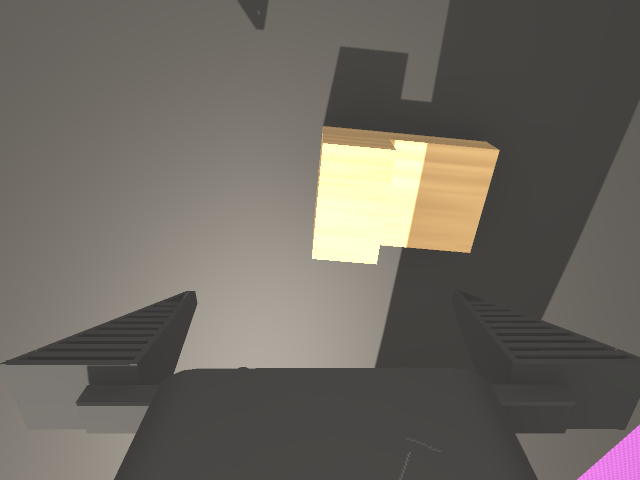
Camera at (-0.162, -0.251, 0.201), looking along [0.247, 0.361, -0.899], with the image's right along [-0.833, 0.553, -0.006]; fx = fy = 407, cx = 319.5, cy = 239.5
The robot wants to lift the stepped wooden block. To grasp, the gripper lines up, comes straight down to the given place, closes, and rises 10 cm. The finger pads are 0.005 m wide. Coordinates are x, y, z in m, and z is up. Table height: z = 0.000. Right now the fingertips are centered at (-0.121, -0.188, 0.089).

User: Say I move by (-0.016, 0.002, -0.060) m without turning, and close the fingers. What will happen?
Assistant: It's held firmly, and lifts cleanly.
